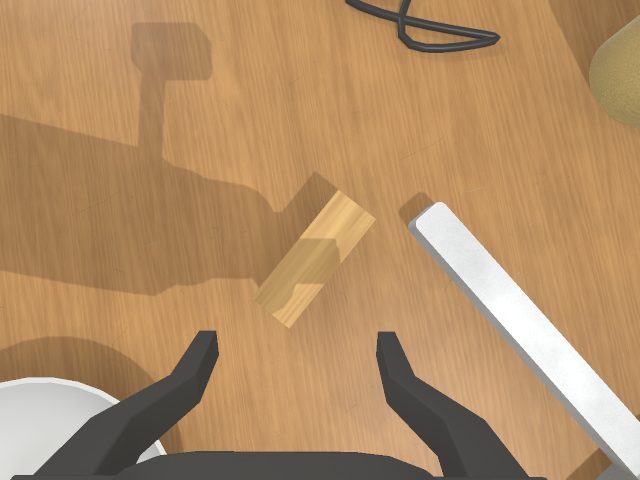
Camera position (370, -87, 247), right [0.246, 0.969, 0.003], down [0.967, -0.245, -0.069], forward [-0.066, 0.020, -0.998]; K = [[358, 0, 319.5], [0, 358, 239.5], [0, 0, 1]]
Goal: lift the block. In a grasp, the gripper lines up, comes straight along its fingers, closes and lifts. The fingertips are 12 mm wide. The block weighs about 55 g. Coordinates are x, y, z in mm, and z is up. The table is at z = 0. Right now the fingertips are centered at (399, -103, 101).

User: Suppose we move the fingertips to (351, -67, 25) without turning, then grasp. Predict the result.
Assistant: It's held firmly, and lifts cleanly.

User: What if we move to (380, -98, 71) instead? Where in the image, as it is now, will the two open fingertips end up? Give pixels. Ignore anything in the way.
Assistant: (238, 290) and (368, 291)

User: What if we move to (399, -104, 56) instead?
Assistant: (241, 324) and (362, 325)
